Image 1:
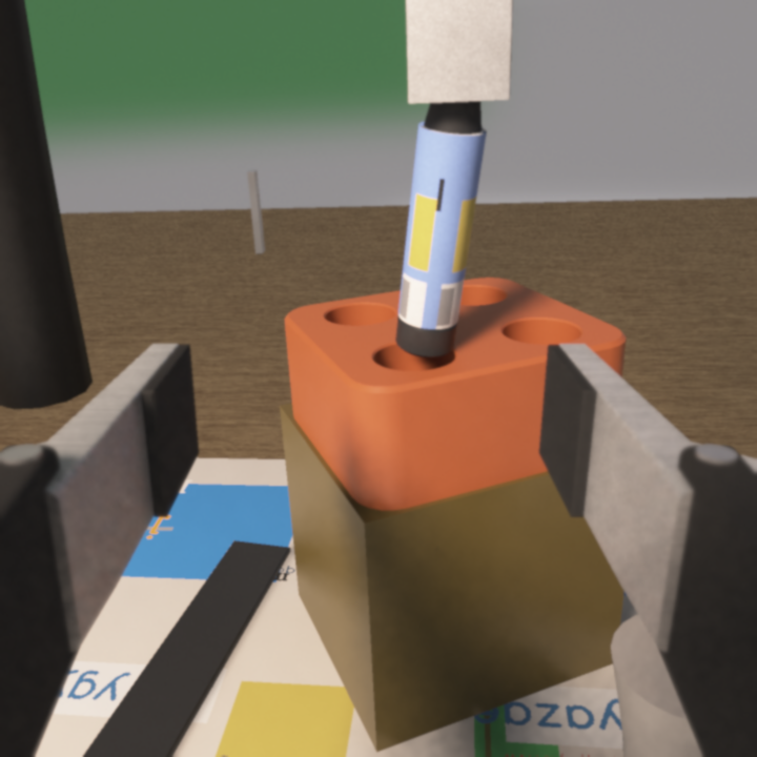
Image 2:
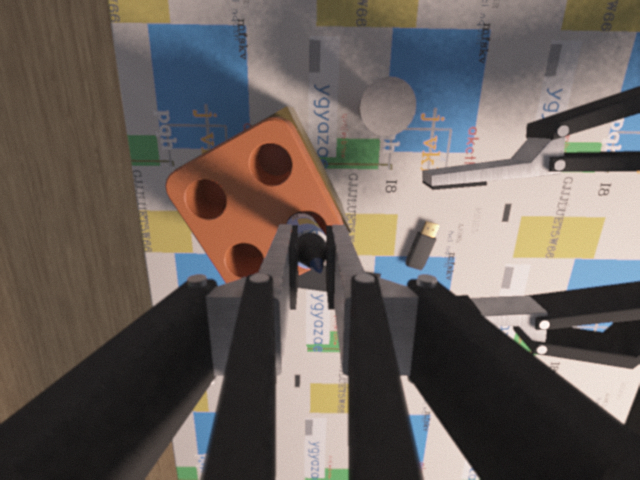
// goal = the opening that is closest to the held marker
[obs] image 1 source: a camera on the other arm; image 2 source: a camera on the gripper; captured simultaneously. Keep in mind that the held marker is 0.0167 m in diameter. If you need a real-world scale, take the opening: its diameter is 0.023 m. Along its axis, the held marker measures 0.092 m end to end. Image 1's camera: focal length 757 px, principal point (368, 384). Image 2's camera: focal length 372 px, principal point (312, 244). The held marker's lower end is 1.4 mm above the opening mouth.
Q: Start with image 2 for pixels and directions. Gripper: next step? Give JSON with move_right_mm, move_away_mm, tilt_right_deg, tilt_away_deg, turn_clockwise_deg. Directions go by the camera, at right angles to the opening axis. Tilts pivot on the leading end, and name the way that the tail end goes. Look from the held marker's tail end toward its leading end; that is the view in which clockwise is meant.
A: {"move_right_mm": 3.9, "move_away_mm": 2.4, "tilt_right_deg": -5, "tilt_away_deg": 8, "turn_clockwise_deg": 0}
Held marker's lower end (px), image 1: (424, 345)
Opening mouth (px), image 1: (414, 354)
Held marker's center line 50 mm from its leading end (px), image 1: (447, 168)
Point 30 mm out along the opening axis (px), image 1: (412, 249)
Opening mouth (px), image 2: (306, 230)
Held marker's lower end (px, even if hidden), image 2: (300, 226)
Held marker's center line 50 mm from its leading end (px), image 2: (308, 244)
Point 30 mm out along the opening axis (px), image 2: (305, 248)
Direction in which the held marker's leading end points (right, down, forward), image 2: [-0.10, -0.21, 0.97]
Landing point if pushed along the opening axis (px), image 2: (300, 225)
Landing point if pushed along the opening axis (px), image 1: (424, 350)
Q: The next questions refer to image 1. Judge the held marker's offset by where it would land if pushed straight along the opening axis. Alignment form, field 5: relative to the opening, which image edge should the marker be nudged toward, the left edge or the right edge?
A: Left edge
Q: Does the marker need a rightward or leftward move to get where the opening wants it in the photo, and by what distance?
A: Leftward, 3 mm
